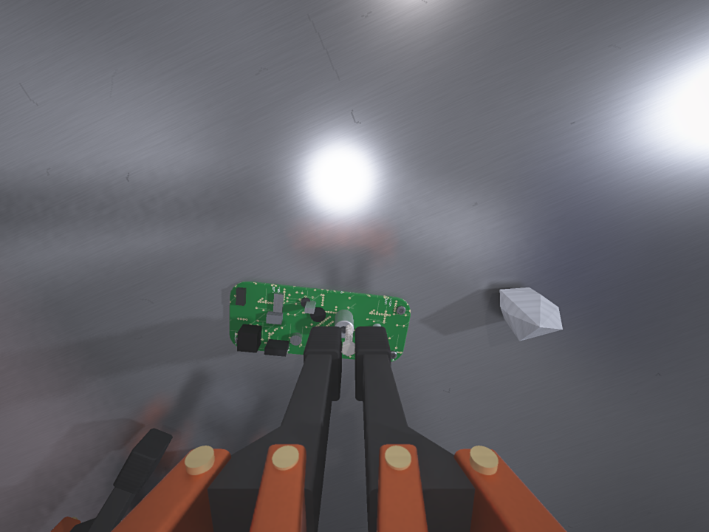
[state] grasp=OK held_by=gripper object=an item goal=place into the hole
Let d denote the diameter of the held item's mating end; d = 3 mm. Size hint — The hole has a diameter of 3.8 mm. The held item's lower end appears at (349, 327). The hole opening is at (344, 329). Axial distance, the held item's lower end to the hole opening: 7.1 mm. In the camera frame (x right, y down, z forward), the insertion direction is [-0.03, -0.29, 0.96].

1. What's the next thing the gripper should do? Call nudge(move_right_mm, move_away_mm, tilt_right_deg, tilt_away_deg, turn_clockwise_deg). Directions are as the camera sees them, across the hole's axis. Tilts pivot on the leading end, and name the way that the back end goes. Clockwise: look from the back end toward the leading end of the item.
nudge(-2.3, 4.8, 2, 3, 0)
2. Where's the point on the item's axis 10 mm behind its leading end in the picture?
(348, 339)
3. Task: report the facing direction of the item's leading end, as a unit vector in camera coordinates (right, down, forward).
[0.00, -0.24, 0.97]
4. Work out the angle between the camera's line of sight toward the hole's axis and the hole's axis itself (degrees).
28.7°
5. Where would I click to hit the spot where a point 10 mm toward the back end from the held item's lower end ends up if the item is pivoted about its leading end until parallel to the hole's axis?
(349, 340)
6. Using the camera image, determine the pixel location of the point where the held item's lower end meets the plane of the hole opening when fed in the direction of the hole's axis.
(349, 319)
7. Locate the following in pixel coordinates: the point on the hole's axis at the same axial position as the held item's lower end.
(344, 338)
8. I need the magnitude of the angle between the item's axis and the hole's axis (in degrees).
3.4°
